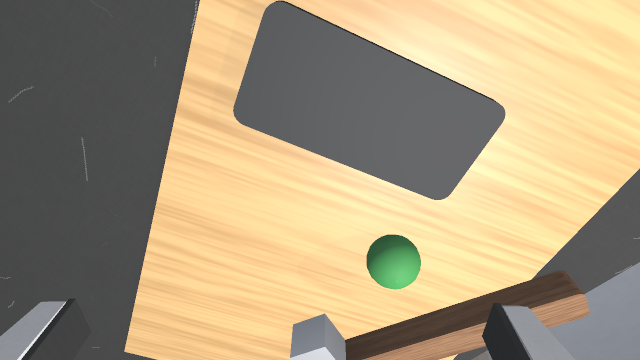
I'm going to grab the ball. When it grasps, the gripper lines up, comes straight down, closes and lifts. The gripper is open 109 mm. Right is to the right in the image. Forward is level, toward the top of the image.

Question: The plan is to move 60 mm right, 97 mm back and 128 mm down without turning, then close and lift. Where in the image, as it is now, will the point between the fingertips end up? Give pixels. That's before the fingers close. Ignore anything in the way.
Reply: (392, 260)

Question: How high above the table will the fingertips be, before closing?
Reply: 16 mm

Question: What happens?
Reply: It's held firmly, and lifts cleanly.
